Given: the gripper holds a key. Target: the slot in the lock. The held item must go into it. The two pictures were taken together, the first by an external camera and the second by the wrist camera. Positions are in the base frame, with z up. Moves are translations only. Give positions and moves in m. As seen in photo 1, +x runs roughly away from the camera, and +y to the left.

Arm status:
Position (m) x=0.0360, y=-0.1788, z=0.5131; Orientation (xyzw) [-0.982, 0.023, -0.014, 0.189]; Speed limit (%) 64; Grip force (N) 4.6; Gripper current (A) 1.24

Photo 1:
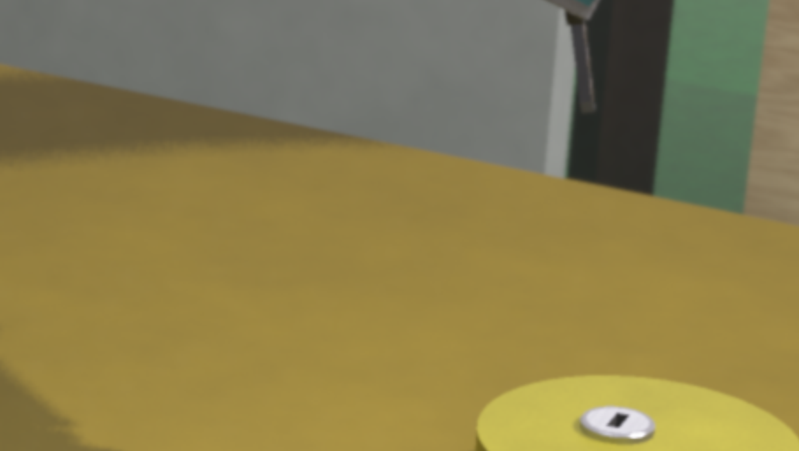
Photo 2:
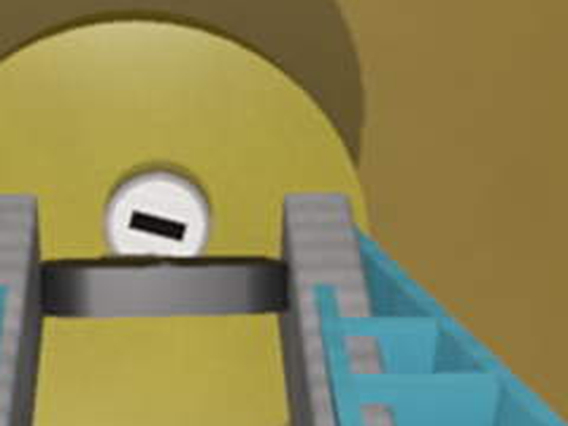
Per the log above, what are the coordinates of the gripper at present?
x=0.0360, y=-0.1788, z=0.5131

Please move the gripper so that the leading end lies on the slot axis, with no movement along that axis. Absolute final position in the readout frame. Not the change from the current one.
x=0.0383, y=-0.1928, z=0.5131
